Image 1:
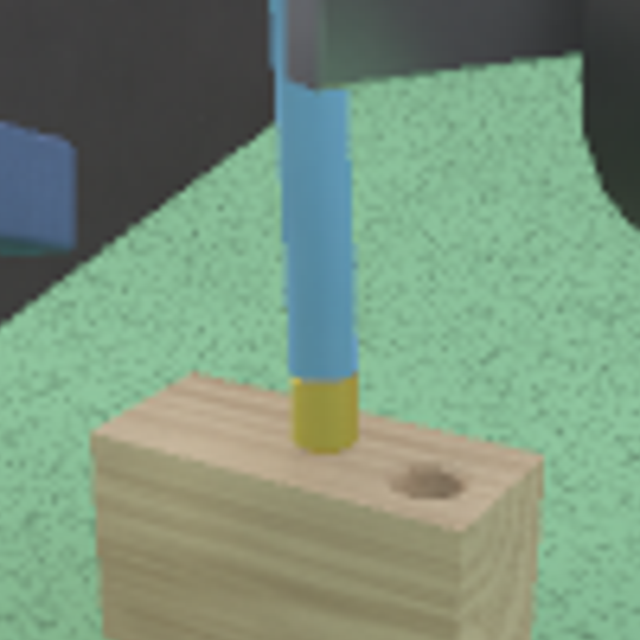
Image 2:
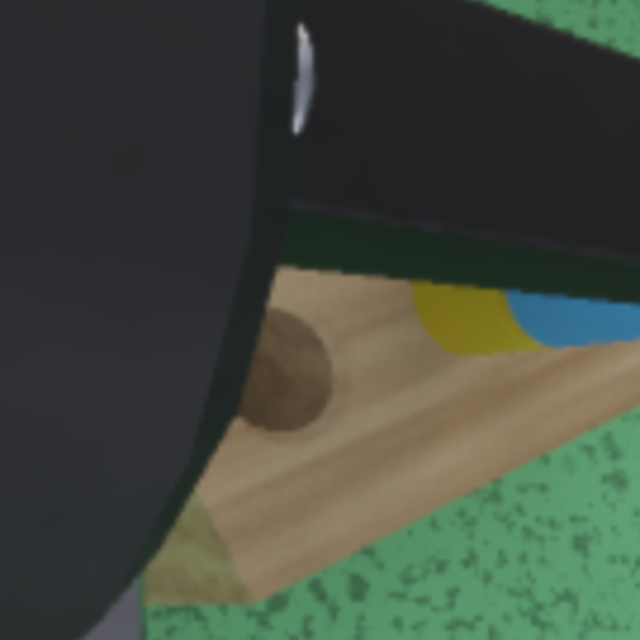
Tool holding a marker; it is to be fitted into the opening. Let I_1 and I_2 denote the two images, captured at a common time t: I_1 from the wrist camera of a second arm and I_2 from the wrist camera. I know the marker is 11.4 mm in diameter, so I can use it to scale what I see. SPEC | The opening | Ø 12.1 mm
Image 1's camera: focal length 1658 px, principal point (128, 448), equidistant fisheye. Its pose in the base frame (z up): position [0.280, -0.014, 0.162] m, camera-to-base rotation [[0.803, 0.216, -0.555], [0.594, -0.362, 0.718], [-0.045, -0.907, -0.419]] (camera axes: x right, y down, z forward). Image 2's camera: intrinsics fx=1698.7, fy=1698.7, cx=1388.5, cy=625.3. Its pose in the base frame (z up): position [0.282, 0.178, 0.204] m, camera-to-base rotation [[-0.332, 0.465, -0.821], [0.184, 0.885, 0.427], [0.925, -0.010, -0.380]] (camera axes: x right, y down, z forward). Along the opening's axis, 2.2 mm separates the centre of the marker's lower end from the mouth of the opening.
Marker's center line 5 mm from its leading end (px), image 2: (489, 298)
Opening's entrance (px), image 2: (282, 368)
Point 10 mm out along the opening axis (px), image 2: (353, 361)
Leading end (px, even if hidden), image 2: (453, 303)
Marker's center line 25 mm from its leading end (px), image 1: (320, 302)
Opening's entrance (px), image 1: (427, 479)

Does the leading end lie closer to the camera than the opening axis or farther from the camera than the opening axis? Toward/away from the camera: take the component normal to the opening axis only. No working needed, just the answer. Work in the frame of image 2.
Farther

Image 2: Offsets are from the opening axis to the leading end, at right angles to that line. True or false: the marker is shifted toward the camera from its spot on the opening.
False
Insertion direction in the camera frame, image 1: [0.05, 0.91, 0.42]
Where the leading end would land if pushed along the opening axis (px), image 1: (326, 454)

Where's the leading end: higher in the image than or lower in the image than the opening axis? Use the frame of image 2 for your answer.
Higher

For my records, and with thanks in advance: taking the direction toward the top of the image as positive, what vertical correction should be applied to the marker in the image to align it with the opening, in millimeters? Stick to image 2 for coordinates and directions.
-4.6 mm
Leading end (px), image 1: (326, 443)
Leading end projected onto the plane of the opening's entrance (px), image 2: (438, 304)
